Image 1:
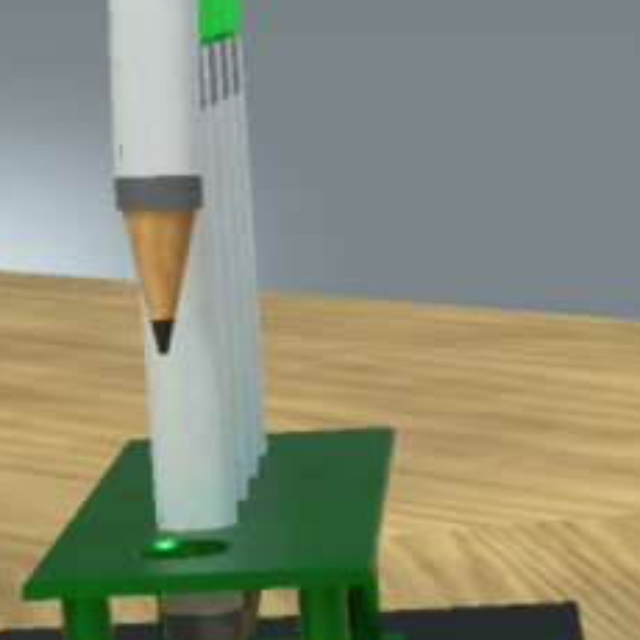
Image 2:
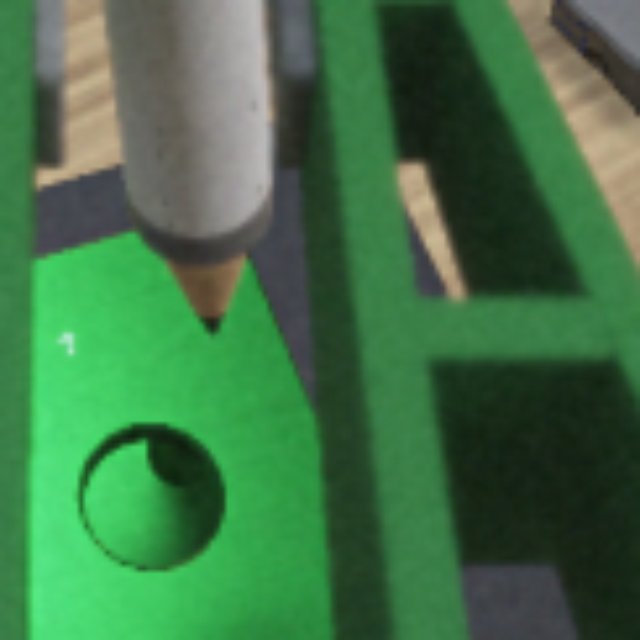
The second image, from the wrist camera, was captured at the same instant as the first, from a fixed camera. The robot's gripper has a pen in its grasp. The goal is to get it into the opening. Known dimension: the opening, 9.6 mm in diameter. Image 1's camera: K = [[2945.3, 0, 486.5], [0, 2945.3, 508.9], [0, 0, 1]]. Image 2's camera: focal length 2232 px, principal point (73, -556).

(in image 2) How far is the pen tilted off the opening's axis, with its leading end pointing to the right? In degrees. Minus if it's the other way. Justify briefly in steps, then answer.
Leading end at (212, 328)
30 mm back along its center line: (186, 51)
If it were straight, that would be at (233, 52)
The difference has a component of 46.7 px to the left
At about 17.56 px/mm, that's 46.7 / 17.56 = 2.7 mm
Its upper end leans asin(2.7 / 30) = 5° that way, so its leading end points to the right
Final answer: 5
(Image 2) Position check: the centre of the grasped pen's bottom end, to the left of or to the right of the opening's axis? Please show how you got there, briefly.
Leading end at (212, 328), opening at (151, 495)
Gap along the axis ≈ 21.0 mm
Pushed straight in, it lands at (200, 482)
Its miss has a component of 48.5 px to the right
Scale that way ≈ 14.04 px/mm
Offset = 48.5 / 14.04 = 3.5 mm
Final answer: Right
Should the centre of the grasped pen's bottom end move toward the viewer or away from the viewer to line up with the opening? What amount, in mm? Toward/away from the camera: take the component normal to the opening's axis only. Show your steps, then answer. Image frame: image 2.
Image 2: leading end at (212, 328), opening at (151, 495)
Image 1: leading end at (163, 355), opening at (183, 549)
Let g be the gap along the axis, d the offset away from image 2's camera, and s the offset to the right in image 2
s ≈ 3.5 mm
In image 2 it looks 10.1 mm out along the axis: 0.43 g + 0.9 d - 0.02 s = 10.1
In image 1 it looks 20.0 mm out along the axis: 0.98 g - 0.09 d - 0.16 s = 20.0
Solving: g = 21.1 mm, d = 1.2 mm
Final answer: Toward, 1.2 mm
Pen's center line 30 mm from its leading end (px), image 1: (154, 59)
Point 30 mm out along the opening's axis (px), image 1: (163, 264)
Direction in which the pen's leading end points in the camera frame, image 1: [0.02, 1.00, 0.10]
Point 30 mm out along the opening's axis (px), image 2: (162, 266)
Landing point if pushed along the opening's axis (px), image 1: (177, 556)
